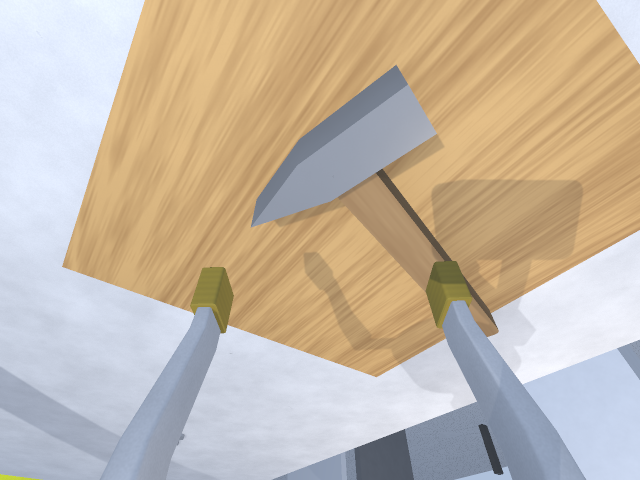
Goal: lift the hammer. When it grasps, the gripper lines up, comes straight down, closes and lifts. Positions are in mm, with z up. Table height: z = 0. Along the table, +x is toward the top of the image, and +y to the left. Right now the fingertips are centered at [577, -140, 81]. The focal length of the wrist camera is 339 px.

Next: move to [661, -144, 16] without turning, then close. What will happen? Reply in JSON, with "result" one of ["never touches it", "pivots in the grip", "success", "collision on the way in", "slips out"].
{"result": "never touches it"}

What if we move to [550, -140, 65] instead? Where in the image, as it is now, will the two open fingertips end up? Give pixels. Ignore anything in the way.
[244, 292] and [410, 288]

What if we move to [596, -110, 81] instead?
[147, 253] and [364, 247]
